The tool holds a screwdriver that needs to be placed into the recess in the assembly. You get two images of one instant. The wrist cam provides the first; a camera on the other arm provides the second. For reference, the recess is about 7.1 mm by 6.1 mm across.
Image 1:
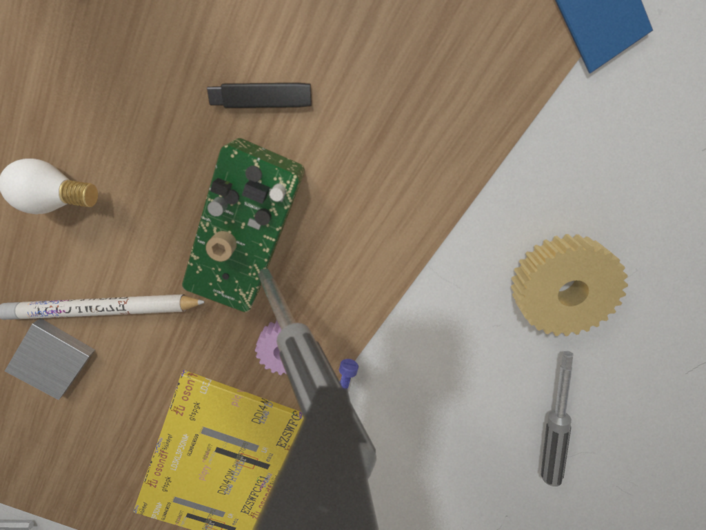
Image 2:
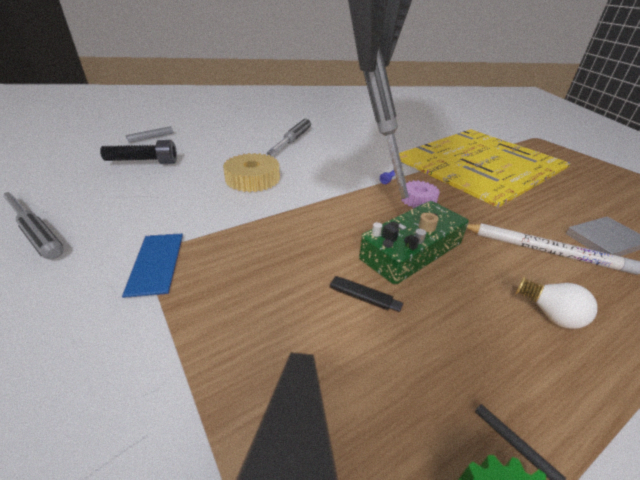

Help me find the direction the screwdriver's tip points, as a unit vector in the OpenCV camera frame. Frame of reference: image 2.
[0.31, 0.88, 0.36]

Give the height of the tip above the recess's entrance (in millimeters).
4.6 mm

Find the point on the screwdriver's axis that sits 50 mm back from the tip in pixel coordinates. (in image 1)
(293, 336)

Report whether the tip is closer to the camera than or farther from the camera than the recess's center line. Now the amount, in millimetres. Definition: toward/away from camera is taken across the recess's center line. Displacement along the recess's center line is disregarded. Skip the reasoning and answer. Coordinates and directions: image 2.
Farther, 13.1 mm

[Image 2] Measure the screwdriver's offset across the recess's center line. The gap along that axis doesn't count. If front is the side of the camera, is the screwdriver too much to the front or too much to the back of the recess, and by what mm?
Too much to the back, 13.1 mm.

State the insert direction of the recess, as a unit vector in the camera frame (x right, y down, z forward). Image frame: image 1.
[0.03, -0.44, 0.90]

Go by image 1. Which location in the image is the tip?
(264, 273)

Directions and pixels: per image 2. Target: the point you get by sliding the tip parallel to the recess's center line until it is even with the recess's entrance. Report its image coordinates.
(404, 202)

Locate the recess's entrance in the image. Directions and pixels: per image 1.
(218, 249)

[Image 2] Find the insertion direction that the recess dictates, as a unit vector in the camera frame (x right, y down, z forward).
[-0.03, 0.79, 0.61]

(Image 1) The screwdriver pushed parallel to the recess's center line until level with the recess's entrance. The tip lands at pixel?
(266, 269)

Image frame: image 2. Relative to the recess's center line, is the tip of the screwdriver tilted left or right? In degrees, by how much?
Right, 24°

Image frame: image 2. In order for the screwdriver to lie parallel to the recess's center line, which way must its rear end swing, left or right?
Right

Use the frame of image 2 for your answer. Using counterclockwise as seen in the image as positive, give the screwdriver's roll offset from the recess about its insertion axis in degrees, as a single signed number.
18

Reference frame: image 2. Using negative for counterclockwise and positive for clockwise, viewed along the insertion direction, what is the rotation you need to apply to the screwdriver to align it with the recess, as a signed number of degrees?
+18°

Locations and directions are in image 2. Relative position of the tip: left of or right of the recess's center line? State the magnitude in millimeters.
Left, 20.1 mm

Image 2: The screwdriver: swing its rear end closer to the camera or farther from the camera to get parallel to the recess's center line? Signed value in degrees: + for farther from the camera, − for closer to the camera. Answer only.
-7

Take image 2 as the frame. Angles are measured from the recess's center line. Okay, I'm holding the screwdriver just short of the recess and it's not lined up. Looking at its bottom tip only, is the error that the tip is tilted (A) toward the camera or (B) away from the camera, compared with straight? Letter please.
A

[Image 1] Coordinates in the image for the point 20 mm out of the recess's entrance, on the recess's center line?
(203, 268)

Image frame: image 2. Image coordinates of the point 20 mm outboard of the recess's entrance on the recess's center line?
(436, 192)

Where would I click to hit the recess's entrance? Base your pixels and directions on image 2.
(429, 217)

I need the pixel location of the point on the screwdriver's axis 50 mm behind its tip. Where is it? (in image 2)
(389, 131)

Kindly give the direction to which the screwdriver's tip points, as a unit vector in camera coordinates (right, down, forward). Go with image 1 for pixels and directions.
[-0.39, -0.45, 0.80]

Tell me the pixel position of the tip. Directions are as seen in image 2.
(405, 197)

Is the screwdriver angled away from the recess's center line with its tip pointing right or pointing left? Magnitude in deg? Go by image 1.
Left, 25°

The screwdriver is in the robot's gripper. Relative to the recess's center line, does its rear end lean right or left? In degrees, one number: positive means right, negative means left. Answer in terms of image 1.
25
